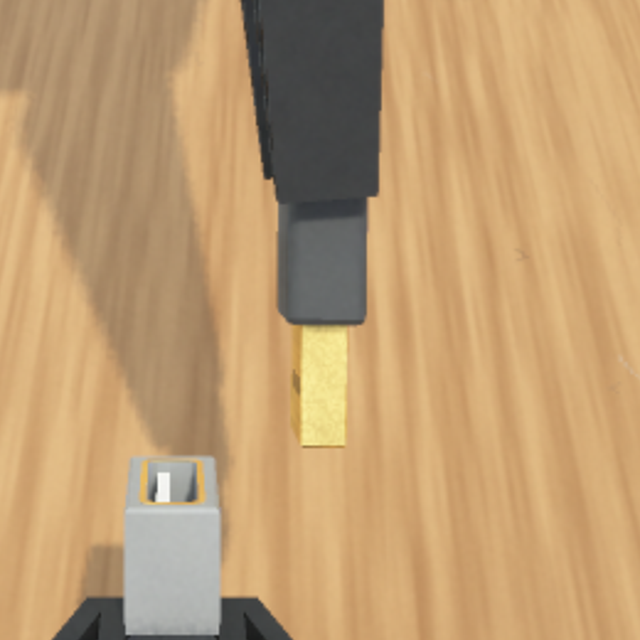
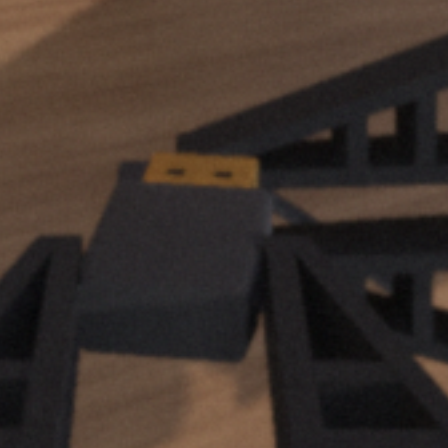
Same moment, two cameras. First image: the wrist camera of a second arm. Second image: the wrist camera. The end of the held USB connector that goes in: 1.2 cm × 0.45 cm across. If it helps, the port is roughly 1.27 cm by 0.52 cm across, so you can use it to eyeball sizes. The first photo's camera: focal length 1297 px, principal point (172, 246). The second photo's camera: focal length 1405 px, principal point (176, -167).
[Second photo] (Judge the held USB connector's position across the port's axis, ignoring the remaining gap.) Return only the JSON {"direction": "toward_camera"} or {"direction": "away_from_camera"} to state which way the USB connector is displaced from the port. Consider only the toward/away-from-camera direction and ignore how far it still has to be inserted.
{"direction": "toward_camera"}
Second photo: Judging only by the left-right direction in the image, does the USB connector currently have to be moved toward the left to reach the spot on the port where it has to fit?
Yes
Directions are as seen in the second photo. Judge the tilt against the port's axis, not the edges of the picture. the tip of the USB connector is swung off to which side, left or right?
right
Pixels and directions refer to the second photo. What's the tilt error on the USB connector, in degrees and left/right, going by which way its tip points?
7.5° right
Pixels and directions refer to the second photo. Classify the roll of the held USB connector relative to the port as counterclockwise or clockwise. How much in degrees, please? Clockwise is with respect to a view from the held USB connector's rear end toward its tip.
clockwise, 0.7 degrees
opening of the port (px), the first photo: (172, 480)
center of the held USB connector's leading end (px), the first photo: (317, 437)
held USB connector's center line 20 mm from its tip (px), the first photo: (319, 239)
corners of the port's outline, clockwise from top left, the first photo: (148, 461), (196, 461), (198, 502), (145, 502)
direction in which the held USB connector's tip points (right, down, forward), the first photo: [-0.01, 1.00, 0.02]
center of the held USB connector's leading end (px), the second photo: (204, 173)
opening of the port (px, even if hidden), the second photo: (181, 271)
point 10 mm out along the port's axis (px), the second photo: (181, 312)
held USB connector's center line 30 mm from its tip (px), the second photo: (169, 294)
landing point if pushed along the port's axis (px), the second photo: (204, 155)
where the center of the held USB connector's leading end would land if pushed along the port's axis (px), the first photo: (316, 490)
